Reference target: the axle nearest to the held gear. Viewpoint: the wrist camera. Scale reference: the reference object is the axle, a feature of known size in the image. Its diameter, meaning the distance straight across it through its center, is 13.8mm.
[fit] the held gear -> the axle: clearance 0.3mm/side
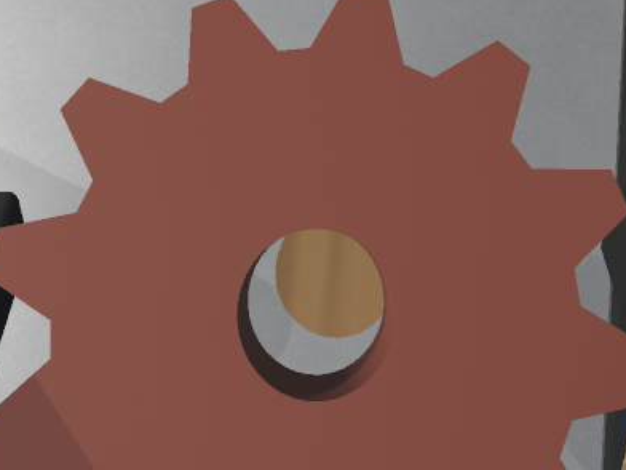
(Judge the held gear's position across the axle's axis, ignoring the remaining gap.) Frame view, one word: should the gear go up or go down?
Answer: up
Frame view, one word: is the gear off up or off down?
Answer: down
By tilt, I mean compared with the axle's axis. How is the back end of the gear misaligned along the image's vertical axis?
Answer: Tilted up
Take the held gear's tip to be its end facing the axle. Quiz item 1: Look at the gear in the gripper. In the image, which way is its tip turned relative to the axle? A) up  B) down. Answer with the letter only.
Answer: B
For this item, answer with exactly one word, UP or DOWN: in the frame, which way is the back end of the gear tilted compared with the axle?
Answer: UP
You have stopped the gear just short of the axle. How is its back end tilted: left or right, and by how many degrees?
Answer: Right, 3°
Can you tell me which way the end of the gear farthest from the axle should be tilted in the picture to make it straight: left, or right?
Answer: Left
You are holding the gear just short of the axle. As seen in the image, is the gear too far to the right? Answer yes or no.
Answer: No
